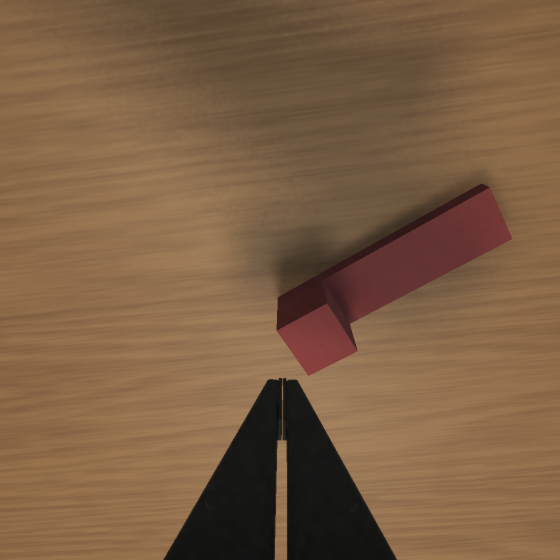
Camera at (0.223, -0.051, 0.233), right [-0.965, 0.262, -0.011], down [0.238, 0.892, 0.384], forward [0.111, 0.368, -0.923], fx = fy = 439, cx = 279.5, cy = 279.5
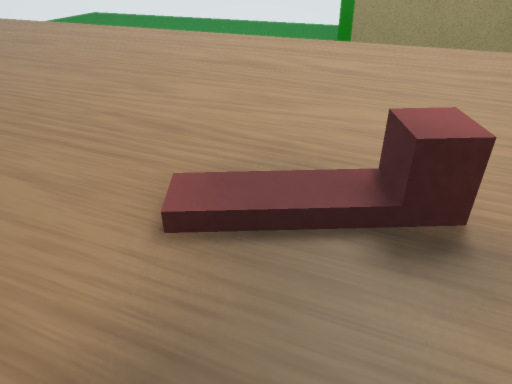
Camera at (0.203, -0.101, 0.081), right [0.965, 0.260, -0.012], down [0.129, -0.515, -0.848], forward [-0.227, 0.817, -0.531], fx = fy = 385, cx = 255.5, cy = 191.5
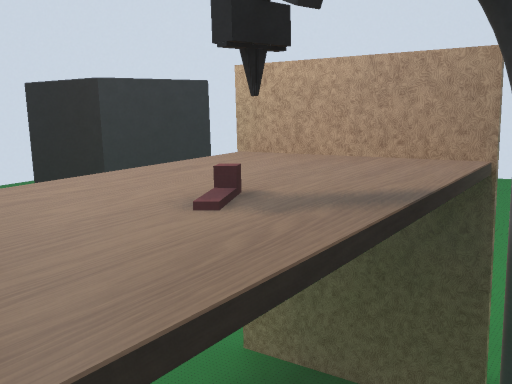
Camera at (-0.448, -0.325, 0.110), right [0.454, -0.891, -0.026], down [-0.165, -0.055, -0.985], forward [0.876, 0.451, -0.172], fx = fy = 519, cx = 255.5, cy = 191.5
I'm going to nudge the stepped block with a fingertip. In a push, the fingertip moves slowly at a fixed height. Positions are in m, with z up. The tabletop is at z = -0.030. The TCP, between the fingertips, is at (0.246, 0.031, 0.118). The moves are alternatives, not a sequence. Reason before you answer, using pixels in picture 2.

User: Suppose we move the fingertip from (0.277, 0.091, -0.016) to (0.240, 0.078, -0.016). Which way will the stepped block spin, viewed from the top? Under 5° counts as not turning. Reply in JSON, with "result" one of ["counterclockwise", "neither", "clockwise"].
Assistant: Center of mass: (355, 181)
Path: (503, 179) to (425, 182)
Looking along the push, its line passes 0.001 m left of the center of mass.
That leaves almost no lever to turn it.
Answer: {"result": "neither"}

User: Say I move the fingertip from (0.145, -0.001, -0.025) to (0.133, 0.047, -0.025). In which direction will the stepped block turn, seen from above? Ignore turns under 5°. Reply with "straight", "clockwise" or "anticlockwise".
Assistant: Center of mass: (355, 181)
Path: (182, 269) to (200, 200)
Looking along the push, its line passes 0.077 m left of the center of mass.
Pushing on the left turns it clockwise.
Answer: clockwise
